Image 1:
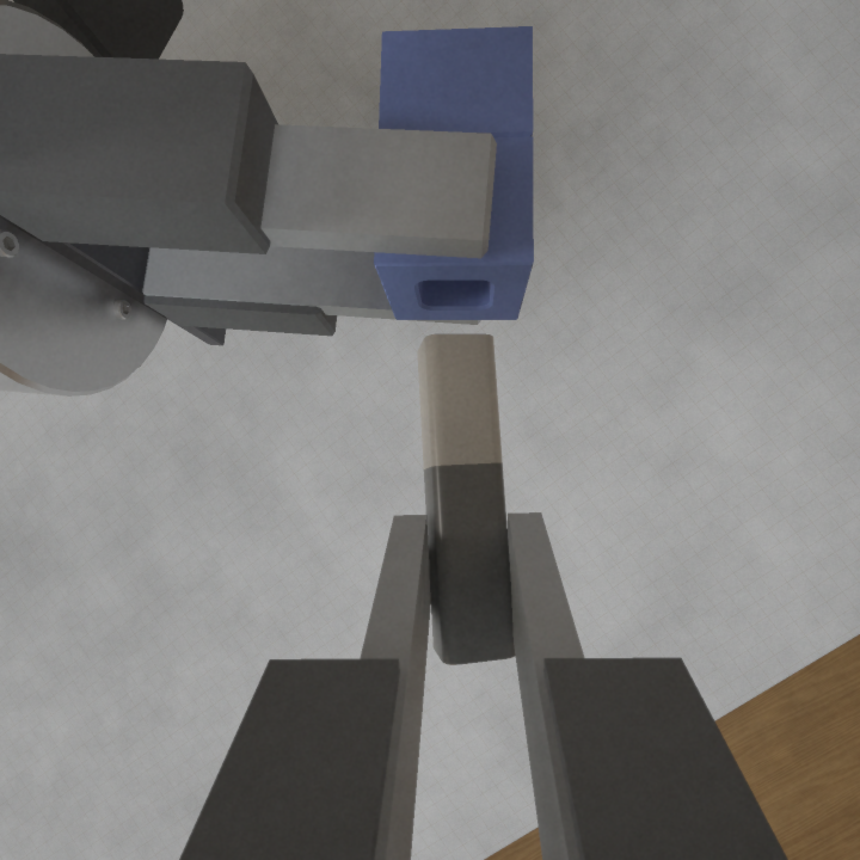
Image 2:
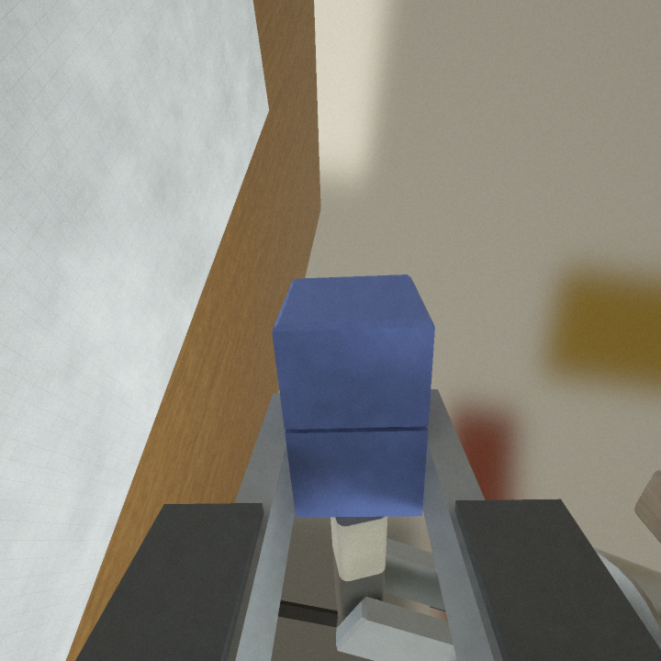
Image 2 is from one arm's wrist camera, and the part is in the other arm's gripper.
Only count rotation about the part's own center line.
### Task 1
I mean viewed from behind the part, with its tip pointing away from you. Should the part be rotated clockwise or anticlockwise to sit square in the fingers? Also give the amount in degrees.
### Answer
13.8° anticlockwise
